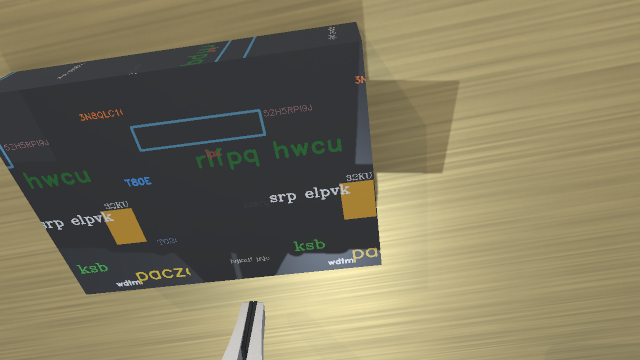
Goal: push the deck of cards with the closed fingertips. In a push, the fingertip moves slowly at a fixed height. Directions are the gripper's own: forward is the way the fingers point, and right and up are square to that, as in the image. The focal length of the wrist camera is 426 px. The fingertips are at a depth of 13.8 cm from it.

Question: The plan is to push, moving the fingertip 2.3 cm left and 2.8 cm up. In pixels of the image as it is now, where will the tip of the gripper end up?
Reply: (166, 240)

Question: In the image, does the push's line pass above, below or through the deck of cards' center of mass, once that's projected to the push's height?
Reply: Below it

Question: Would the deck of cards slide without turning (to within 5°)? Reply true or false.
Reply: false
